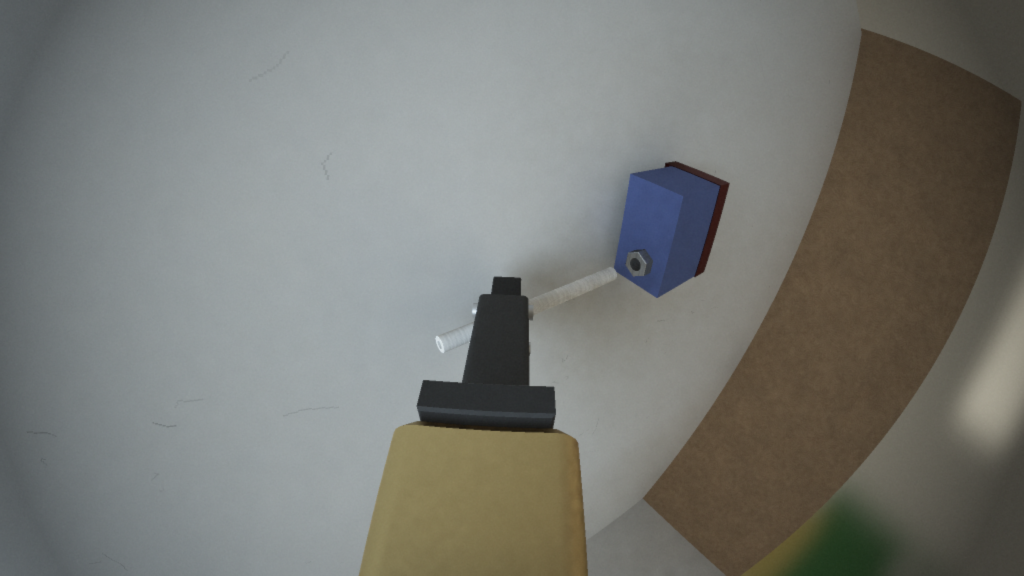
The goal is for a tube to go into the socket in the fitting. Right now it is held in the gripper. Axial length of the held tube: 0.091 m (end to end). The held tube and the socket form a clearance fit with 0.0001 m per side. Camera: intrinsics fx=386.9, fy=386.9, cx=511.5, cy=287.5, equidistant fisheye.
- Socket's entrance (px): (635, 264)
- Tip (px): (611, 273)
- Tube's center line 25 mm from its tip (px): (574, 289)
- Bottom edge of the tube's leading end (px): (614, 280)
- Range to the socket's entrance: 19.5 cm
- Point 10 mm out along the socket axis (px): (622, 270)
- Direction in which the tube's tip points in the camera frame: [0.82, -0.30, 0.49]
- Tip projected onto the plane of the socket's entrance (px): (630, 265)
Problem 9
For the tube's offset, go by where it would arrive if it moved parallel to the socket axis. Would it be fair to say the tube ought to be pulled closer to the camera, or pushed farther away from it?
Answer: pulled
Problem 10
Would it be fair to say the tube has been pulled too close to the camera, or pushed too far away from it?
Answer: pushed
